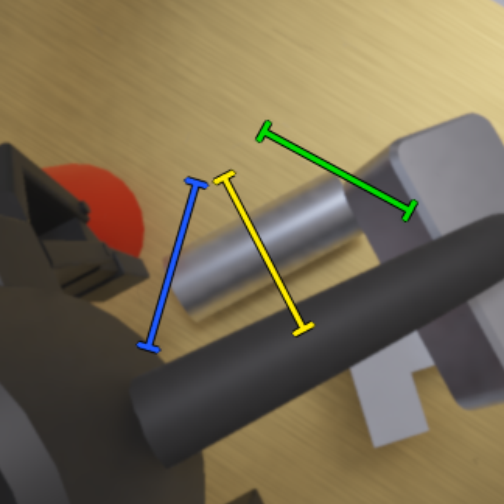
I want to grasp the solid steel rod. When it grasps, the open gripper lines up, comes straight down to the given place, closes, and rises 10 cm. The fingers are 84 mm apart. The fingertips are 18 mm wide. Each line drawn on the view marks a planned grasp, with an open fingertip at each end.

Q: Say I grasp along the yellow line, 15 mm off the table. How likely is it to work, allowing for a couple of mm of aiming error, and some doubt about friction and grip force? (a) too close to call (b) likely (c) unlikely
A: b
